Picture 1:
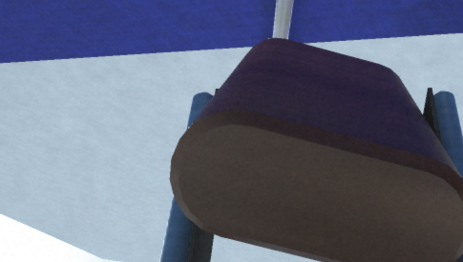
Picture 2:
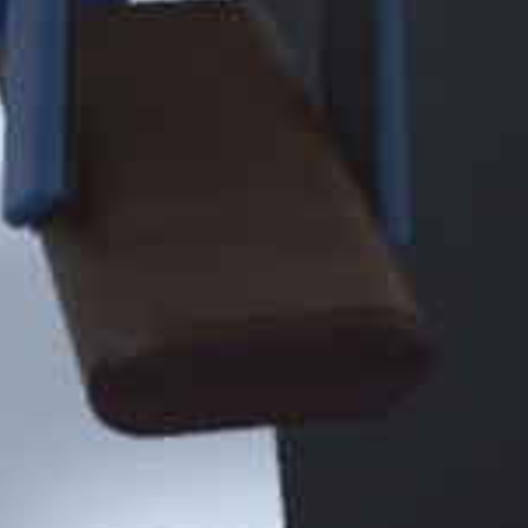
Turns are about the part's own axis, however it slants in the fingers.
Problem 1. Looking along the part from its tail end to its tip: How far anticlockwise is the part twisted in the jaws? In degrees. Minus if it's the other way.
-15

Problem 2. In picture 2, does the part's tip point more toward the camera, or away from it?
toward

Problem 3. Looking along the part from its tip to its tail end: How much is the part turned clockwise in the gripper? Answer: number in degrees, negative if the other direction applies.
-15
